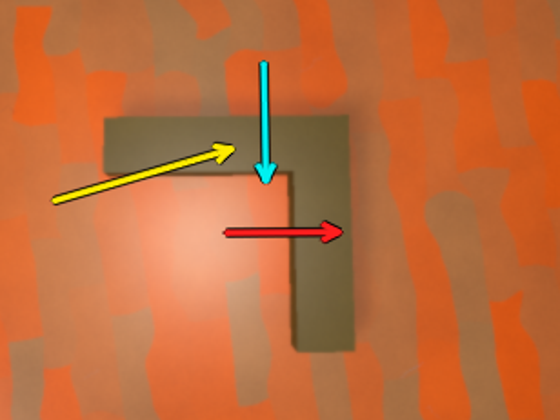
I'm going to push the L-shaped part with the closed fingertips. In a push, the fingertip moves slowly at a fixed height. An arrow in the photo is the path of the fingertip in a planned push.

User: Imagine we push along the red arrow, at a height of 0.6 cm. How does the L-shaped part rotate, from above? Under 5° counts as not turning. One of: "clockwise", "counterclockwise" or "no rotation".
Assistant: counterclockwise
